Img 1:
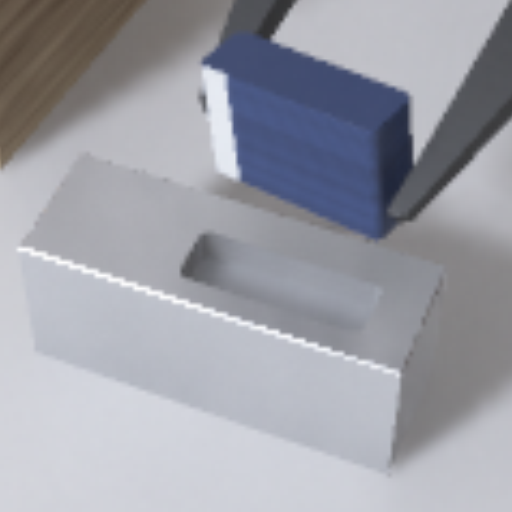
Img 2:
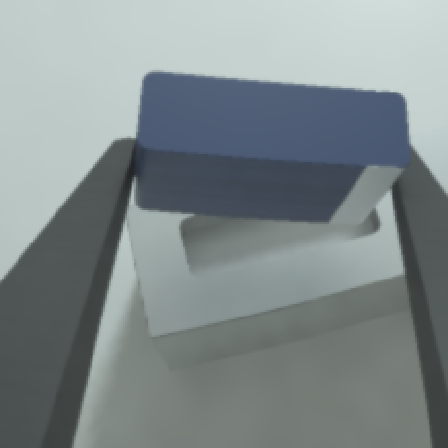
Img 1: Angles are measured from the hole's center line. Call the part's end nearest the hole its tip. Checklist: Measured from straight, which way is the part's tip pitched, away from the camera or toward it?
The tip is pitched 6° toward the camera.
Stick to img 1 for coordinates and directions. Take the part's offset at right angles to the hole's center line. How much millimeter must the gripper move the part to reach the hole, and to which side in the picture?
6 mm to the left
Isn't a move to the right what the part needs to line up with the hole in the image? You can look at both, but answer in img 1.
No
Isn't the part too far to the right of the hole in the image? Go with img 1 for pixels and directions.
Yes
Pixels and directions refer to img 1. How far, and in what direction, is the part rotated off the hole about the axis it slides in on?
16 degrees clockwise
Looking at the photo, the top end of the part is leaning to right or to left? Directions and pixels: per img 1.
left
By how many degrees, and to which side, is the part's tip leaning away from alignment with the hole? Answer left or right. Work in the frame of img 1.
6 degrees, right
